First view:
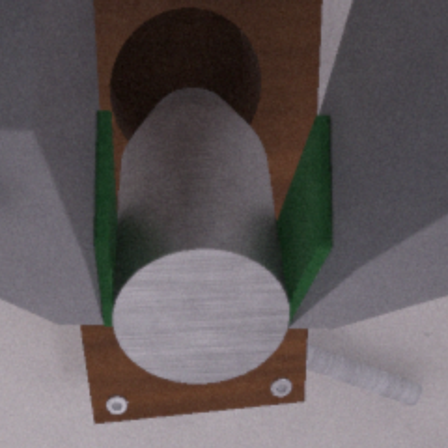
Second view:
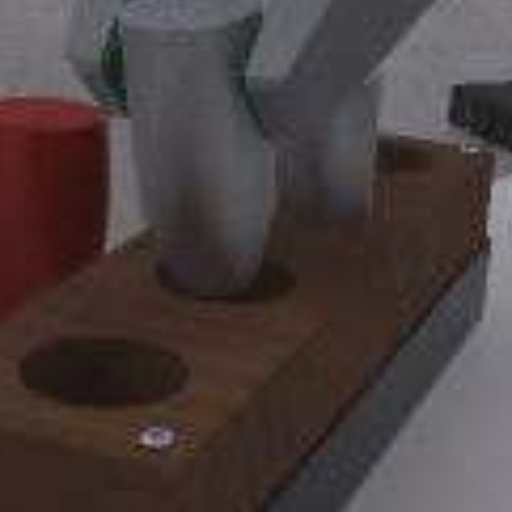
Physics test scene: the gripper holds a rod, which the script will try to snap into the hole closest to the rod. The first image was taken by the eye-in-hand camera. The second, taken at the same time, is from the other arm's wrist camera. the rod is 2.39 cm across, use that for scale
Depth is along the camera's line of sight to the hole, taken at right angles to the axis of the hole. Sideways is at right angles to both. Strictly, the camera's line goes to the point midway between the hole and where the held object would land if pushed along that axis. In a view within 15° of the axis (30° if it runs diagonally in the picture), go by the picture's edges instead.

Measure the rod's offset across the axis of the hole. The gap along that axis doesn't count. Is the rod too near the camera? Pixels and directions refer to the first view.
No
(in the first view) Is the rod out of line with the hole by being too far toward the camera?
No
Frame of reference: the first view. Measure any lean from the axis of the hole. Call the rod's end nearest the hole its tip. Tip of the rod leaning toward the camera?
Yes
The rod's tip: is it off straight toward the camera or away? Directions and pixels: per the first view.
Toward, by 8°.
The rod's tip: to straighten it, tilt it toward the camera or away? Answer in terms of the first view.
Away, by 8°.
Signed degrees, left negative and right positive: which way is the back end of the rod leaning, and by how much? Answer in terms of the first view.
-8°
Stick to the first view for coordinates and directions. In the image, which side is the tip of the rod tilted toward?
Right
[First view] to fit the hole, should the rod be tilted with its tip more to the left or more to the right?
left
